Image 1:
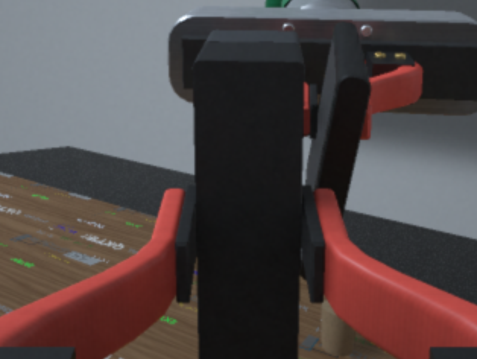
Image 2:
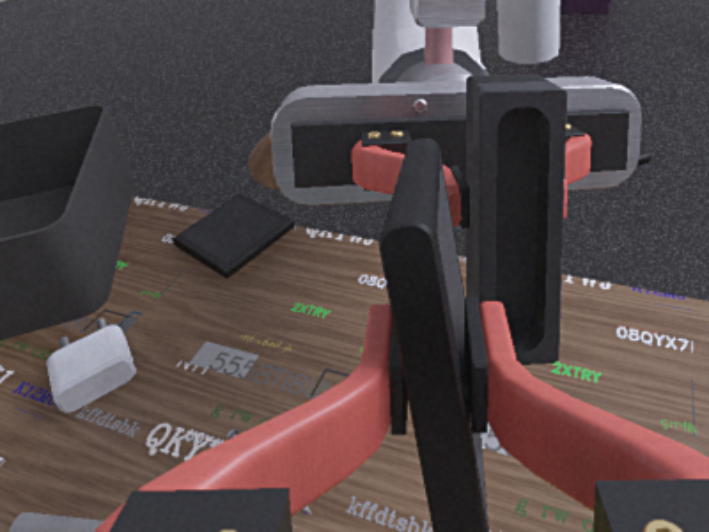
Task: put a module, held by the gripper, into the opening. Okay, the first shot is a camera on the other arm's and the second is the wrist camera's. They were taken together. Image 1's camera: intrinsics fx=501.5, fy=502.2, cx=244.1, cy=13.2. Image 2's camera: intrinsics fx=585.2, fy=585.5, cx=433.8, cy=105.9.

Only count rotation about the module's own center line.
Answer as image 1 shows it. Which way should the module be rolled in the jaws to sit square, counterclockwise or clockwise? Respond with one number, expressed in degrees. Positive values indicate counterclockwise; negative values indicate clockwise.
9
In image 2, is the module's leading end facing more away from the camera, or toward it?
Away
